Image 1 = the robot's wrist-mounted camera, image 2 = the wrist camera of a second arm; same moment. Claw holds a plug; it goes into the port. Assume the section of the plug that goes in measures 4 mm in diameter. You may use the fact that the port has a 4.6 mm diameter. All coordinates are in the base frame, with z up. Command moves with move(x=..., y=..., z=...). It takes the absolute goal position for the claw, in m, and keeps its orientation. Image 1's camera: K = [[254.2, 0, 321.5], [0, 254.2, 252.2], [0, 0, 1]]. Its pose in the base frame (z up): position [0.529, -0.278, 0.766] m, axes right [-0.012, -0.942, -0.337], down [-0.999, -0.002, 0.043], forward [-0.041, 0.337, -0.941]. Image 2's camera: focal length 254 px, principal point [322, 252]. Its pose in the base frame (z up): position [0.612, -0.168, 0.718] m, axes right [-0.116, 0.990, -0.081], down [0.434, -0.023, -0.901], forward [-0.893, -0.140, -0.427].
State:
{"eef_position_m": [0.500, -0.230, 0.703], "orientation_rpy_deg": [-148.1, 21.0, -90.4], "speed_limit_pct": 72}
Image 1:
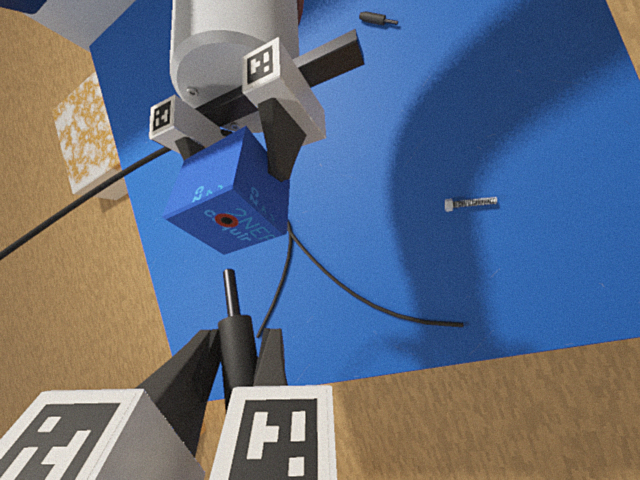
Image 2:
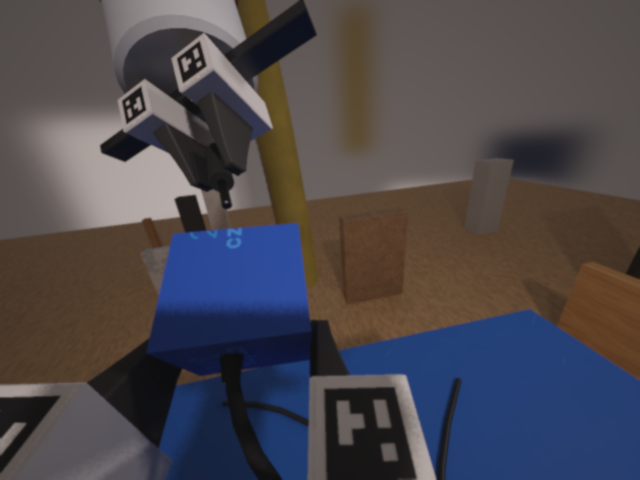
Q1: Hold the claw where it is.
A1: move(x=0.500, y=-0.230, z=0.703)
